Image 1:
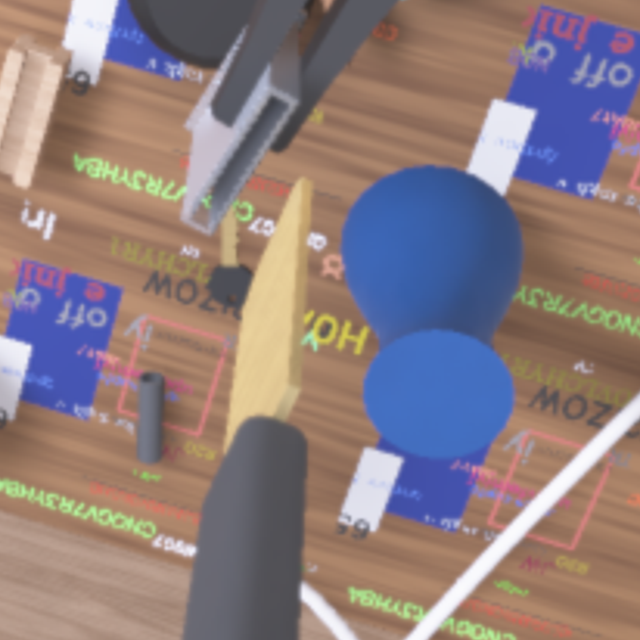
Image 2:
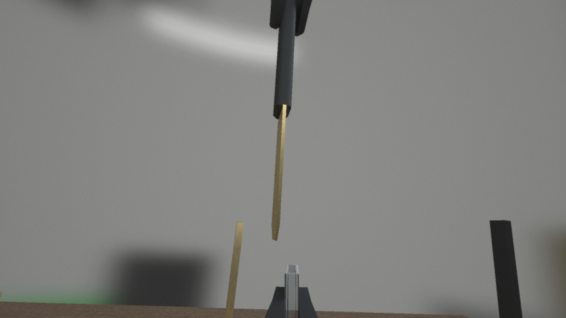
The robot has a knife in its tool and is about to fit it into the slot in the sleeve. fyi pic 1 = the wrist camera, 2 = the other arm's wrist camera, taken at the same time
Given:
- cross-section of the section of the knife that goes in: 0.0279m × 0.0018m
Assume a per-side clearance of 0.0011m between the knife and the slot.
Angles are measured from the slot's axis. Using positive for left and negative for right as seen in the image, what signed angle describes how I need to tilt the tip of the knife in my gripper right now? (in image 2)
-2.5°
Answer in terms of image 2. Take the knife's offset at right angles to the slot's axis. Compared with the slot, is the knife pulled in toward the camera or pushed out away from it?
Pushed out
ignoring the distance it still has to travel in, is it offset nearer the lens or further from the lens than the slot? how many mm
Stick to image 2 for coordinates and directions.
further from the lens, 1.6 mm
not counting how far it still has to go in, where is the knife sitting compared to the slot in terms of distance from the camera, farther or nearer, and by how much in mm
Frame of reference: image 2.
farther, 1.6 mm
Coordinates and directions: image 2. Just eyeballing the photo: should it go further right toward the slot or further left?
It should go further right.
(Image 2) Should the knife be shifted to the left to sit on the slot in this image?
No
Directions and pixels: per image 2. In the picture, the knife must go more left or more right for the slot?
More right
